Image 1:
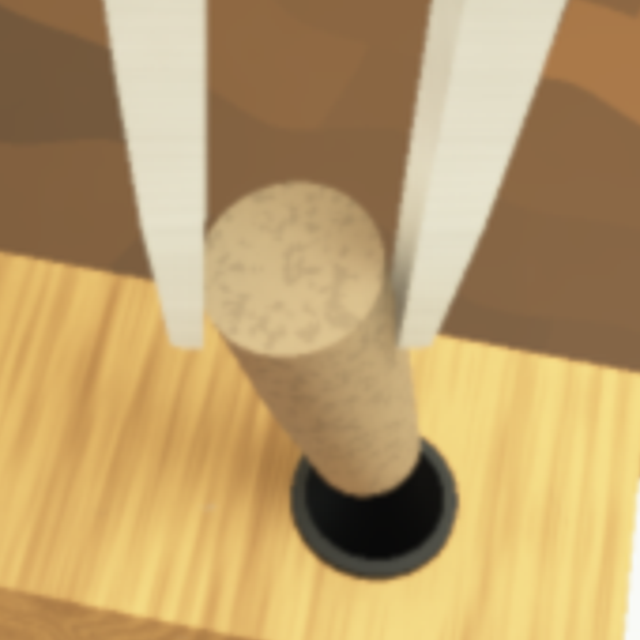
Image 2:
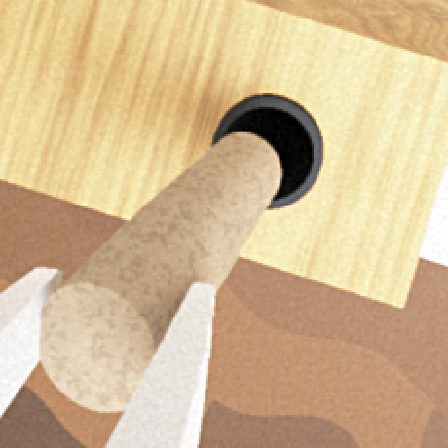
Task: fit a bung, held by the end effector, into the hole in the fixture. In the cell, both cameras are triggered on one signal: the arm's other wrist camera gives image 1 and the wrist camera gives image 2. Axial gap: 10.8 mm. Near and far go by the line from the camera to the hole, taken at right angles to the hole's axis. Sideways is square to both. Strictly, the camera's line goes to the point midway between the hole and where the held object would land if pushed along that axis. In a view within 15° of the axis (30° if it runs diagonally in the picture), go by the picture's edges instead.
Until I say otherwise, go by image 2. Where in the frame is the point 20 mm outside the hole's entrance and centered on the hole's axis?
(248, 201)

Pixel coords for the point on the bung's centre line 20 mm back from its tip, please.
(191, 233)

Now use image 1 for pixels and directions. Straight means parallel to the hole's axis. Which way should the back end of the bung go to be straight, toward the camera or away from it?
Away from the camera, by 10°.

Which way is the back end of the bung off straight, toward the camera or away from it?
Toward the camera, by 10°.

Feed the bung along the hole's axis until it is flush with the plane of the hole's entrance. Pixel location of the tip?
(357, 483)

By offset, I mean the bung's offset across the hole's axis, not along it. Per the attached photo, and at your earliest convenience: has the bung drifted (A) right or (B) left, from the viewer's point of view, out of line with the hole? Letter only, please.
B

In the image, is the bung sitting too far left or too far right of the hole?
Left

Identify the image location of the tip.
(365, 441)

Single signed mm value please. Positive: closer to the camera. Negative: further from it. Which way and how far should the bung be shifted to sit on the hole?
1

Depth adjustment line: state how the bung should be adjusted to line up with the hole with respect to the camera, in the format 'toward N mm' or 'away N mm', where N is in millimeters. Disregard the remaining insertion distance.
toward 1 mm

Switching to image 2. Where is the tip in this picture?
(246, 168)

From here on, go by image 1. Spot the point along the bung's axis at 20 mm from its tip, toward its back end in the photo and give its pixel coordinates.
(337, 376)

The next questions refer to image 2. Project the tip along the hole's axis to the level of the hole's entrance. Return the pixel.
(256, 144)

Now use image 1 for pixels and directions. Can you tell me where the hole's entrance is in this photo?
(374, 495)

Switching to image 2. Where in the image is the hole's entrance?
(266, 153)

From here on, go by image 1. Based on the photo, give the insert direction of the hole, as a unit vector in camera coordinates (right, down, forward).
[-0.02, 0.51, 0.86]

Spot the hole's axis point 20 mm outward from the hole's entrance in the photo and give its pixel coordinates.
(392, 415)

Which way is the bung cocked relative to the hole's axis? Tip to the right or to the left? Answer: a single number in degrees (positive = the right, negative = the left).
+11

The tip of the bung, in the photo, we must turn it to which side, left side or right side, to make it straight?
left
